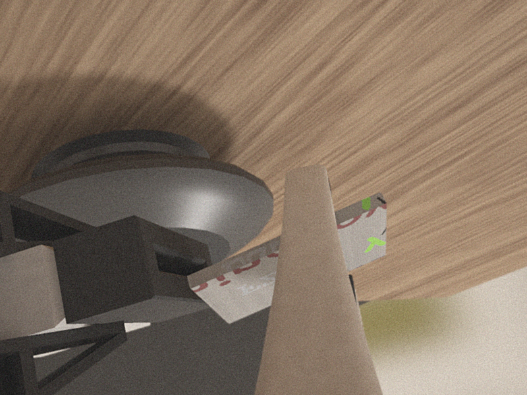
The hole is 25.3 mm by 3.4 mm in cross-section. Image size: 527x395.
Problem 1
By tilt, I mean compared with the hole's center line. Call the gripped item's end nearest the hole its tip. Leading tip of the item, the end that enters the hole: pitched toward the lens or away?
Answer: Toward the lens
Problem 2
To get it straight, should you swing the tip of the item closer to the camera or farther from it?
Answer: farther
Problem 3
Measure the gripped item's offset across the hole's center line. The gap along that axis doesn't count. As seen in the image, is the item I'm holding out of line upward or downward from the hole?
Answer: downward
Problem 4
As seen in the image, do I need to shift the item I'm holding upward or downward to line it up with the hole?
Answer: upward
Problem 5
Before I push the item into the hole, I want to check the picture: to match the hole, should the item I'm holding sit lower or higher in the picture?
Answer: higher
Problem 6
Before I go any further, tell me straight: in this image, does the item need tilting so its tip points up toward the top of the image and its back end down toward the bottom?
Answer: Yes
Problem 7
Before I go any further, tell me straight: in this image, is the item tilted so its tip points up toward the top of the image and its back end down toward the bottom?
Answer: No
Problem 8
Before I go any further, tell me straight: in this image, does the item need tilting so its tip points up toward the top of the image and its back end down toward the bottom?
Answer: Yes
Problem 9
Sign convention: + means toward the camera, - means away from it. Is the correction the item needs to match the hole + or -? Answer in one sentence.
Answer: The correction is -.
